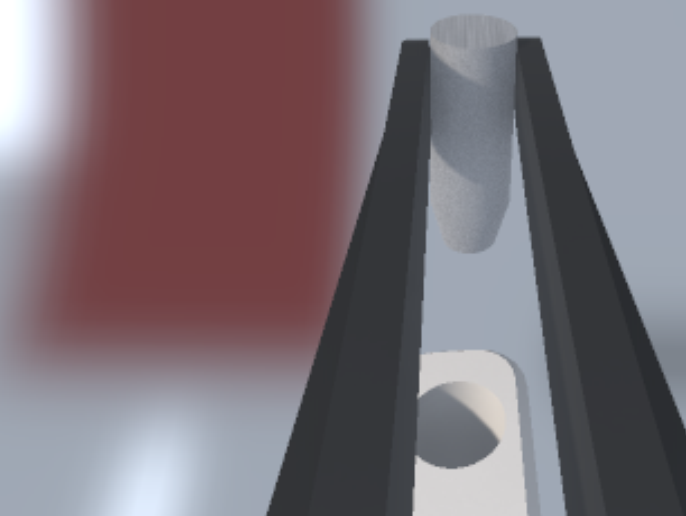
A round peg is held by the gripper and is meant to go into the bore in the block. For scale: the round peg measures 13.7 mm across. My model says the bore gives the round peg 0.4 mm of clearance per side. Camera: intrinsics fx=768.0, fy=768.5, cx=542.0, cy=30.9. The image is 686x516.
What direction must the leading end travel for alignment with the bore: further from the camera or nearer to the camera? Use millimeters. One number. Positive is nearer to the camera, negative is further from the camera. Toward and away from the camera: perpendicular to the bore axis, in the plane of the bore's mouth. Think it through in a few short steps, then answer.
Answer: Leading end at (469, 236), bore at (456, 422)
Gap along the axis ≈ 9.2 mm
Pushed straight in, it lands at (470, 276)
Its miss has a component of 142.4 px further from the camera
Scale that way ≈ 4.72 px/mm
Offset = 142.4 / 4.72 = 30.2 mm
So: 30.2
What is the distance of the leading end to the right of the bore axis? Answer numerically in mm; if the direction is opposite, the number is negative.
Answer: 3.0
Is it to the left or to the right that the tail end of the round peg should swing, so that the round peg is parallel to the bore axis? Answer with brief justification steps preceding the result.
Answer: Leading end at (469, 236)
30 mm back along its center line: (472, 84)
If it were straight, that would be at (466, 86)
The difference has a component of 6.7 px to the right
At about 6.23 px/mm, that's 6.7 / 6.23 = 1.1 mm
Its tail end leans asin(1.1 / 30) = 2° that way, so its leading end points to the left
So: left
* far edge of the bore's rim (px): (455, 381)
